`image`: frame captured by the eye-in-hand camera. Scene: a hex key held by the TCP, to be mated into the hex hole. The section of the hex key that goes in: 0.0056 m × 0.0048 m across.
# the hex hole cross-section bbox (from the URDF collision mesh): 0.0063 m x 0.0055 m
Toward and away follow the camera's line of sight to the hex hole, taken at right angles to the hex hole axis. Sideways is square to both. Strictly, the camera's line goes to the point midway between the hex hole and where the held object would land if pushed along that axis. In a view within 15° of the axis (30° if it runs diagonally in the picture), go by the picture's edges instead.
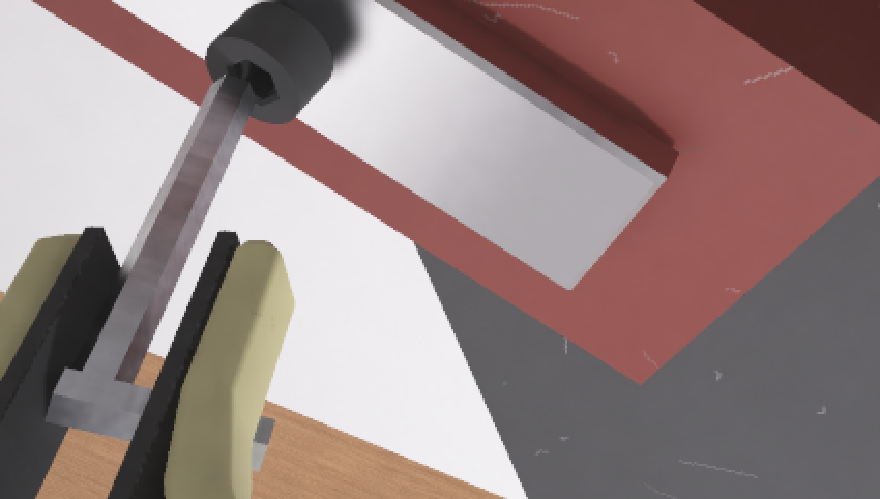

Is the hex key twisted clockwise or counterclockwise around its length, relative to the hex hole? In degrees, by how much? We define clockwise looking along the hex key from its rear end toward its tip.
counterclockwise, 3.1°
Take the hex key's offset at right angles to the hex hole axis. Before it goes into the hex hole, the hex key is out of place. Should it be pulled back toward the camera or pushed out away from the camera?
Pulled back
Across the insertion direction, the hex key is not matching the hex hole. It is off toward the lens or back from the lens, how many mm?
Back from the lens, 2.6 mm.
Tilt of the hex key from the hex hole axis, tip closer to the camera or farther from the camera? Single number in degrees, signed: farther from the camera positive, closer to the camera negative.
15.2
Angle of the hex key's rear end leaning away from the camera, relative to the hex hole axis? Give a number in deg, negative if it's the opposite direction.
-15.2
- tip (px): (235, 90)
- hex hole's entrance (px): (252, 82)
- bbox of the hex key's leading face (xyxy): [213, 73, 256, 107]
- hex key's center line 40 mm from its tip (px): (114, 350)
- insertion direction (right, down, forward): [0.36, -0.65, 0.67]
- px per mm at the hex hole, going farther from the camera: 4.7
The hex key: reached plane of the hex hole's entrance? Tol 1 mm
yes
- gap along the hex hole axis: 0.9 mm
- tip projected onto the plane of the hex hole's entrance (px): (239, 86)
